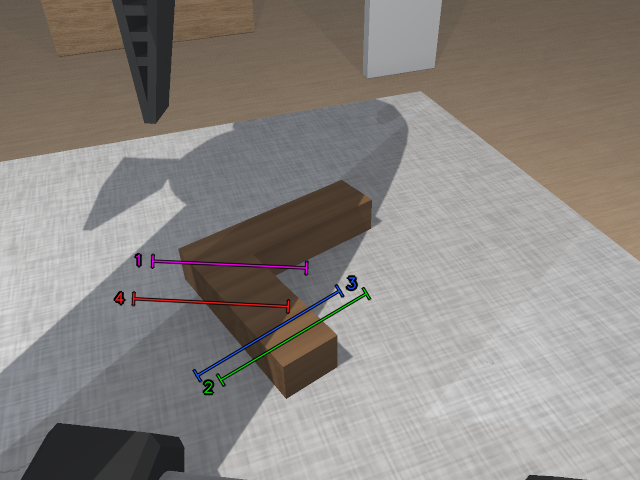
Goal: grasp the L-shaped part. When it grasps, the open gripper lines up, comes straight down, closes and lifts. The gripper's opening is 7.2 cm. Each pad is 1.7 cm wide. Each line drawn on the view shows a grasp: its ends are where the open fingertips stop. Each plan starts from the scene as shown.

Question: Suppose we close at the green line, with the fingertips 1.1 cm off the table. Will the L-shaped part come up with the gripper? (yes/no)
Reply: yes

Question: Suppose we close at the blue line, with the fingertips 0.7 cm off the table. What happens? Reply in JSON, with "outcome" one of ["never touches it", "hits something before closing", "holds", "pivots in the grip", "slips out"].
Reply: {"outcome": "holds"}
